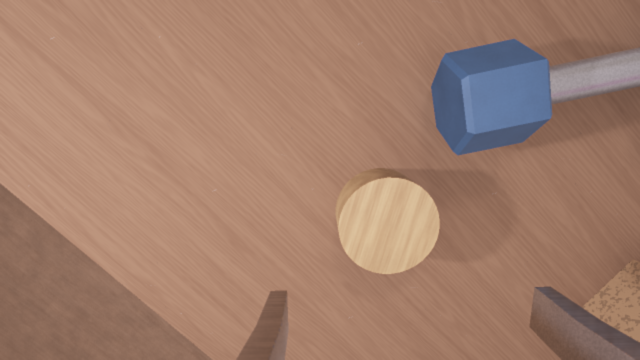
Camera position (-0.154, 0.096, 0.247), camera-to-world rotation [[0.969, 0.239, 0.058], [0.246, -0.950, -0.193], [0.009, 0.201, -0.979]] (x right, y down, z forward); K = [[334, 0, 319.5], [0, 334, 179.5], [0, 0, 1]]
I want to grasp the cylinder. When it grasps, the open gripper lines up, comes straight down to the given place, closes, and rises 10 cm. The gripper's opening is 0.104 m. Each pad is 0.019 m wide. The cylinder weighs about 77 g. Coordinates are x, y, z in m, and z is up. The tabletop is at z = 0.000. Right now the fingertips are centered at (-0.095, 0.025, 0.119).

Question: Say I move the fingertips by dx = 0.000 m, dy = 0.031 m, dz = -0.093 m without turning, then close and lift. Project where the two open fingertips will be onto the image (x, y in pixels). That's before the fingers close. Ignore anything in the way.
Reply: (309, 191) and (462, 189)

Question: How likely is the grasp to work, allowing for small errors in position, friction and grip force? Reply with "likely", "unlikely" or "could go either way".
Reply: could go either way

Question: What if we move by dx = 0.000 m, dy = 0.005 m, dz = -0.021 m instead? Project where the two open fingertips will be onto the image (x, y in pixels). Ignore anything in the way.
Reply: (293, 277) and (508, 273)

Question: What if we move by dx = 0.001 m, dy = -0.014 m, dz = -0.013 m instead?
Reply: (284, 322) and (505, 318)
